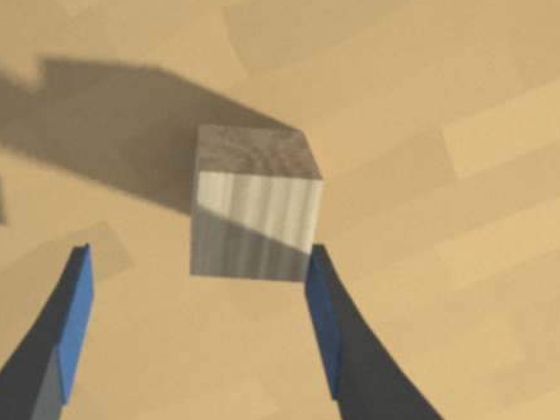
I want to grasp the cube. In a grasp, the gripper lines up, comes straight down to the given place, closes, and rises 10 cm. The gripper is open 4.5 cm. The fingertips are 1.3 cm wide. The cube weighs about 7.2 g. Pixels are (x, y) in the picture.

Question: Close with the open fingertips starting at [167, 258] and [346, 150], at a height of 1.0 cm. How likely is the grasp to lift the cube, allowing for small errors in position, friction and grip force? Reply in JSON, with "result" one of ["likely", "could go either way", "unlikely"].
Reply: {"result": "likely"}
